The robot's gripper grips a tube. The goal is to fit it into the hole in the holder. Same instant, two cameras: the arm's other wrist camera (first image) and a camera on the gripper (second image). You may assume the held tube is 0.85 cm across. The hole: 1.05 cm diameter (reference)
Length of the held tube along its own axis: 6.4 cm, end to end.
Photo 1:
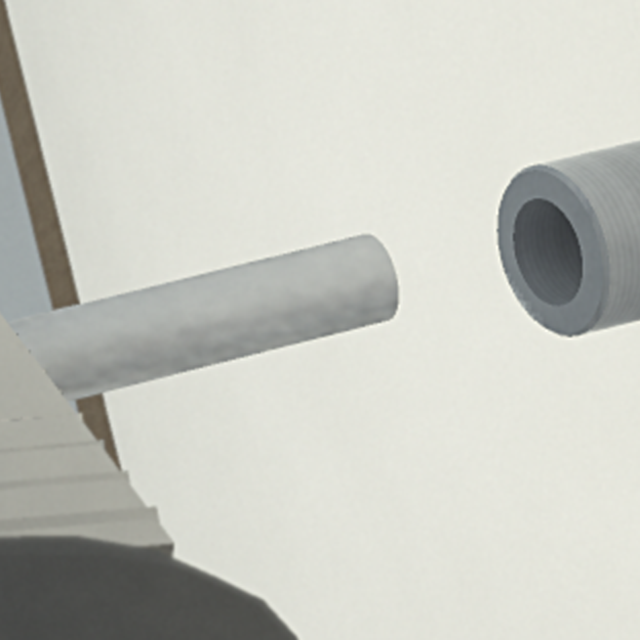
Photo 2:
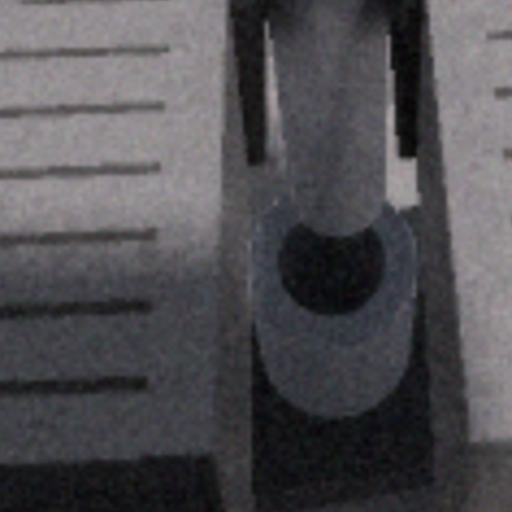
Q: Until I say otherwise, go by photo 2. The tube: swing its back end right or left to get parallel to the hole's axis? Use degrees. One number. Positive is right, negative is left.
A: 0
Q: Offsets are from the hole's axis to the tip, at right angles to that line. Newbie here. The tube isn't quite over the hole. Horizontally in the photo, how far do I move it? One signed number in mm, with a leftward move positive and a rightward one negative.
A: +0.8 mm
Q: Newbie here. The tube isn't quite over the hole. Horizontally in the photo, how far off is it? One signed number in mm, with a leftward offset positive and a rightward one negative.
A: -0.8 mm
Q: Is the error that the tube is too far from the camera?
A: Yes
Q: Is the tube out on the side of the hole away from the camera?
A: Yes
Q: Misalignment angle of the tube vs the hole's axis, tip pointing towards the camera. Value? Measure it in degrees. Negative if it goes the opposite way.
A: 0
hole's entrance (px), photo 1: (546, 252)
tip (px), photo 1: (375, 277)
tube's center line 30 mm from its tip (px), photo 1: (67, 354)
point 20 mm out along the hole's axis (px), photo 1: (346, 301)
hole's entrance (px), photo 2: (331, 261)
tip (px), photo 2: (337, 190)
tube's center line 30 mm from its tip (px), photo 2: (330, 52)
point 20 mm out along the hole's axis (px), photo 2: (328, 191)
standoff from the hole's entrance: 0.0166 m
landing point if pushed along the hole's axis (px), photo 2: (339, 248)
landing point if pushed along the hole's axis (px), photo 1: (541, 237)
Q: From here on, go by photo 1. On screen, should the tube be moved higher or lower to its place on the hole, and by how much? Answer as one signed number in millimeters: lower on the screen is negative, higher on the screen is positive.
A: -1.5 mm
